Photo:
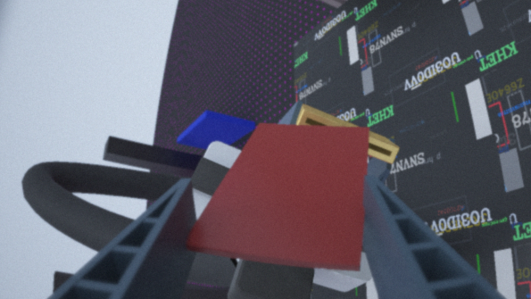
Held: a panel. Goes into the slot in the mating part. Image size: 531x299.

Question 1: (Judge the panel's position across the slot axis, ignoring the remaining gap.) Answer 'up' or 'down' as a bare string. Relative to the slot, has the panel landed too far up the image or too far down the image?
up
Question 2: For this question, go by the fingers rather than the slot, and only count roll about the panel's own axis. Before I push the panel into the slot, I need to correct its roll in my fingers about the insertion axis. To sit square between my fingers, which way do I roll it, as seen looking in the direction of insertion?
Clockwise
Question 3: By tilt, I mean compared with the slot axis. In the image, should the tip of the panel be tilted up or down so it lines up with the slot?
down
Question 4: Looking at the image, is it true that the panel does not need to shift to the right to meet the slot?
No
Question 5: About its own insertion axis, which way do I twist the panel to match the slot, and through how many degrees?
Clockwise, through 24 degrees.
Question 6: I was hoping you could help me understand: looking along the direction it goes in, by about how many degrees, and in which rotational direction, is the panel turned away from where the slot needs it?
24° counterclockwise
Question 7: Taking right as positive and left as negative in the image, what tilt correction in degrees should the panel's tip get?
-12°
